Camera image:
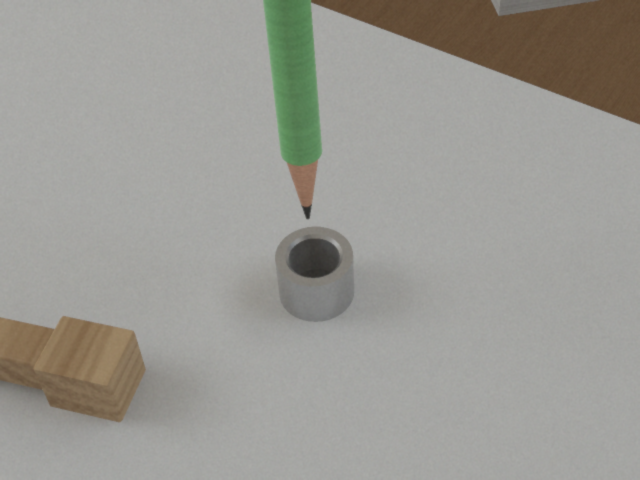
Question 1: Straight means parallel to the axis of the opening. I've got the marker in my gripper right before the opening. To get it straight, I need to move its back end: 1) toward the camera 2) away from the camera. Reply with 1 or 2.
1
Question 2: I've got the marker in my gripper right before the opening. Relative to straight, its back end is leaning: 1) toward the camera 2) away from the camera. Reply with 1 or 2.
2
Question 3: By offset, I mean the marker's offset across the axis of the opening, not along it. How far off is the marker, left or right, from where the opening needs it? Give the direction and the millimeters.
1.3 mm left
